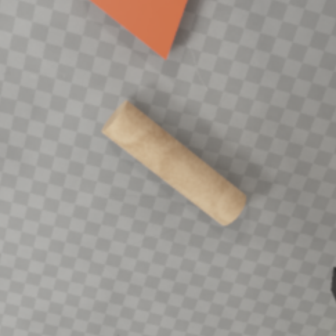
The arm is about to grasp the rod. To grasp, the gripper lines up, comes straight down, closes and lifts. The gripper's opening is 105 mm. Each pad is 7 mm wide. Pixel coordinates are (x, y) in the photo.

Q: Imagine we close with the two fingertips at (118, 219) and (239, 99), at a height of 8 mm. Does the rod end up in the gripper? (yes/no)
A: yes
